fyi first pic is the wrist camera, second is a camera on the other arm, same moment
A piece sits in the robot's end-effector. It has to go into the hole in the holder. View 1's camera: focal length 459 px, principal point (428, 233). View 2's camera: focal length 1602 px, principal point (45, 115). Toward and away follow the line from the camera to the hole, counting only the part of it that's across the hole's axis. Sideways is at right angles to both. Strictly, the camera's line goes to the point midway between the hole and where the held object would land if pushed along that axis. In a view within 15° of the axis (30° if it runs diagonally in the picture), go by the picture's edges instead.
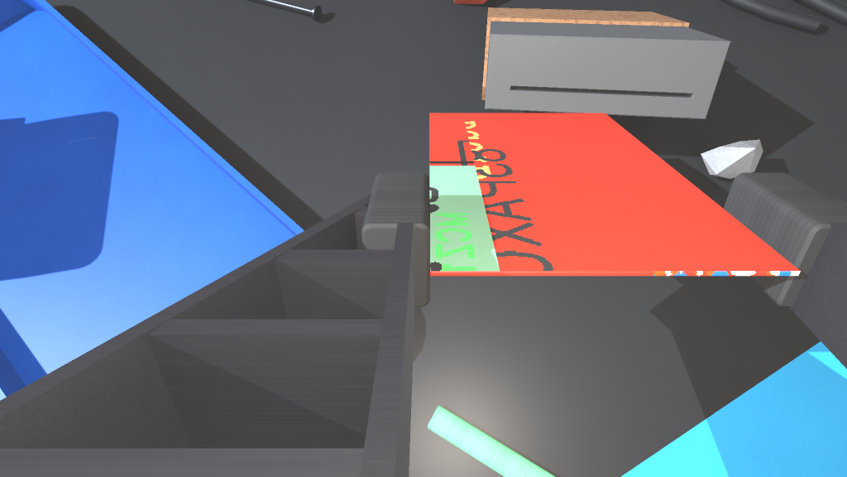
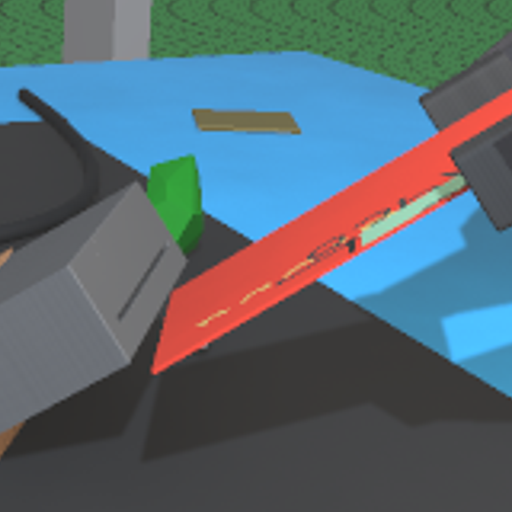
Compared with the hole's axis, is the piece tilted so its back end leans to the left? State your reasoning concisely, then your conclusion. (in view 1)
Leading end at (516, 114)
50 mm back along its center line: (555, 177)
If it were straight, that would be at (528, 179)
The difference has a component of 25.0 px to the right
At about 4.82 px/mm, that's 25.0 / 4.82 = 5.2 mm
Its back end leans asin(5.2 / 50) = 6° that way, so its leading end points to the left
Final answer: no
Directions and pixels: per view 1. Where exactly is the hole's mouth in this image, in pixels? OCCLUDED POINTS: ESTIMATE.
(600, 92)
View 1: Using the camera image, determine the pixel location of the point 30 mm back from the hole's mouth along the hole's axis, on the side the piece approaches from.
(624, 120)
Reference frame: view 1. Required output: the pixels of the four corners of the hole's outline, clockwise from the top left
(514, 86), (689, 93), (688, 97), (513, 90)
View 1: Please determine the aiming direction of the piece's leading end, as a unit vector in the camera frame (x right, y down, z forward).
[0.00, -0.50, 0.87]
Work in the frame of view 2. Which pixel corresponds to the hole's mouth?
(145, 278)
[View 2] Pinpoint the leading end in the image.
(163, 330)
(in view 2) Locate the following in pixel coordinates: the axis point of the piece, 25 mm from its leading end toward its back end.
(271, 266)
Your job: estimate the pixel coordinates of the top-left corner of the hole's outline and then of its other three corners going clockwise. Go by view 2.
(166, 242), (168, 247), (122, 320), (118, 315)
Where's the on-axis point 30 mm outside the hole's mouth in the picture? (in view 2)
(265, 211)
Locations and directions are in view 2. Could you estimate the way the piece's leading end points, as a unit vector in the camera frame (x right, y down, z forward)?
[-0.83, 0.53, 0.21]
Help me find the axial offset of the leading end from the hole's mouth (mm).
5.7
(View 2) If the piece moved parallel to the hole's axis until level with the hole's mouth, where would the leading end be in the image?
(139, 343)
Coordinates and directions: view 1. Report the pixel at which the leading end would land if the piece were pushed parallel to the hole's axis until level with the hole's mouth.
(515, 109)
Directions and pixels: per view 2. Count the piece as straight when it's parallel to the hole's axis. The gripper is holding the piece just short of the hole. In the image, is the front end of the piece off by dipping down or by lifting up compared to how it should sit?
down
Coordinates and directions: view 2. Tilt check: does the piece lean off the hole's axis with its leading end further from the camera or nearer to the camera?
nearer
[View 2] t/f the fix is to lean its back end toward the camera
true
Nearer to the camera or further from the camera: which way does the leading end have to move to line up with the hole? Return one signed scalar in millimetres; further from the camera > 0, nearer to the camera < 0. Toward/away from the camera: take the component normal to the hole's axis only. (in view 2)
23.3
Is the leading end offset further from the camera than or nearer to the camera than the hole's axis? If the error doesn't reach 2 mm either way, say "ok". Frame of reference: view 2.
nearer
